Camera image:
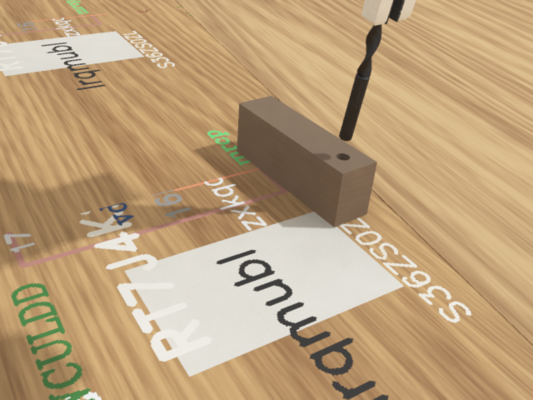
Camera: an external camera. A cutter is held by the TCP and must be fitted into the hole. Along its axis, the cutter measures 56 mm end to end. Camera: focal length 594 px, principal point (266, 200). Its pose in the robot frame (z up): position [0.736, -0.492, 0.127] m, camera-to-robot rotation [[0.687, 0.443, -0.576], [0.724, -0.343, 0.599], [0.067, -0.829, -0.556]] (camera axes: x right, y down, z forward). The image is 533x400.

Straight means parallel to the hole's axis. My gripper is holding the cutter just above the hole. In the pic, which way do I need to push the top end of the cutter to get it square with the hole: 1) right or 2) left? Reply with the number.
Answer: 2
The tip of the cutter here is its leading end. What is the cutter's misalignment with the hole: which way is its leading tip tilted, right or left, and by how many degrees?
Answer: Left, 6 degrees
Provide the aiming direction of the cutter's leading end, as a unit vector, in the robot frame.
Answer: [-0.14, 0.01, -0.99]
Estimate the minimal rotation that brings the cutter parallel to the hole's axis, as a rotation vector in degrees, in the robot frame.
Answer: [-1, -8, 0]
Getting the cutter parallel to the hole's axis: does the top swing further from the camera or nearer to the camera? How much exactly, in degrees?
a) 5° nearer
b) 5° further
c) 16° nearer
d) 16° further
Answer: b
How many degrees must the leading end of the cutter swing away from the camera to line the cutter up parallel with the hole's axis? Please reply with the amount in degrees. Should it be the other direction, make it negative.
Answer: -5
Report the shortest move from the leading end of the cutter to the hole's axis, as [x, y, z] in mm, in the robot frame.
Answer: [0.0, 0.5, 0.0]
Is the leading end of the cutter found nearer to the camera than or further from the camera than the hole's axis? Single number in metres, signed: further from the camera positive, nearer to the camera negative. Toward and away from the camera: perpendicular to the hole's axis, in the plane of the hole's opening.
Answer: -0.0004
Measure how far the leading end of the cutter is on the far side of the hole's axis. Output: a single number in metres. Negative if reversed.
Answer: -0.0004
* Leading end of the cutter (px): (345, 138)
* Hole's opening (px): (343, 156)
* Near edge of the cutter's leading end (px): (344, 140)
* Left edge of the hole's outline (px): (336, 155)
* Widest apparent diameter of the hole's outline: 14 px
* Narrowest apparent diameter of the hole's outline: 7 px
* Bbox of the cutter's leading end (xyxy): [339, 135, 350, 141]
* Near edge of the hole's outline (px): (342, 160)
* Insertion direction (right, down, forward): [-0.07, 0.83, 0.56]
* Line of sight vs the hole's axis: 61°
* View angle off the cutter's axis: 58°
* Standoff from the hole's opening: 0.0077 m
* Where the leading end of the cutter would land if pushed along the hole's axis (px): (342, 157)
